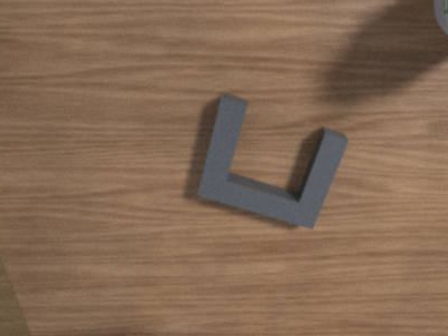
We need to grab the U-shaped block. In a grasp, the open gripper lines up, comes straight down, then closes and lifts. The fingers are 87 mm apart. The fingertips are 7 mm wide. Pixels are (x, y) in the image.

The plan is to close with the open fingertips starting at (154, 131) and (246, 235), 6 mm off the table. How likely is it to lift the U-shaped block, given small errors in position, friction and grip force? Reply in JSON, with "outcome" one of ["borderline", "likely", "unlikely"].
{"outcome": "unlikely"}
